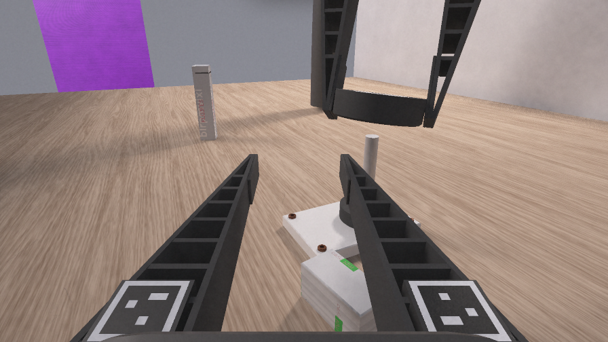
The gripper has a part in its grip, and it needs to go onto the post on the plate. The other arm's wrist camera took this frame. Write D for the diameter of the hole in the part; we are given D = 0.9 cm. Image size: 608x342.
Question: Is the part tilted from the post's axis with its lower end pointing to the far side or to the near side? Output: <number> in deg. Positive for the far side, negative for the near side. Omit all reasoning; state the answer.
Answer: -8
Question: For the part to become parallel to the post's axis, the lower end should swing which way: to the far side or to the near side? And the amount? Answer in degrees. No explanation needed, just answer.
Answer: 8 degrees to the far side
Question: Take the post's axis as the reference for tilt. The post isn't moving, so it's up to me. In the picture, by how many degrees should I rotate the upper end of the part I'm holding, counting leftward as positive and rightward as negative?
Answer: 5°
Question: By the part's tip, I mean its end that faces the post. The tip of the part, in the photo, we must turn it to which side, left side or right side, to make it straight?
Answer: right
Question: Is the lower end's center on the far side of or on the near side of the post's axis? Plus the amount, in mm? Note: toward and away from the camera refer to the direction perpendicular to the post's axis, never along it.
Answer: Unclear from this view: somewhere between 76.0 mm to the near side and 66.0 mm to the near side. A closer look or another angle would help.
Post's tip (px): (372, 136)
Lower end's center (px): (375, 119)
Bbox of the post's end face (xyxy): [365, 134, 378, 137]
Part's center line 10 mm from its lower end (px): (380, 95)
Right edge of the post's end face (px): (378, 136)
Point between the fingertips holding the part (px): (376, 118)
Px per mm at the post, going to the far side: 0.4
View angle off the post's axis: 74 degrees
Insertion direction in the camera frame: [0.00, 0.93, 0.37]
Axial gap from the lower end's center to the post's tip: 26.9 mm
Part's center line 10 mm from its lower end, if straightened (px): (378, 95)
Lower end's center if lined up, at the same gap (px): (375, 94)
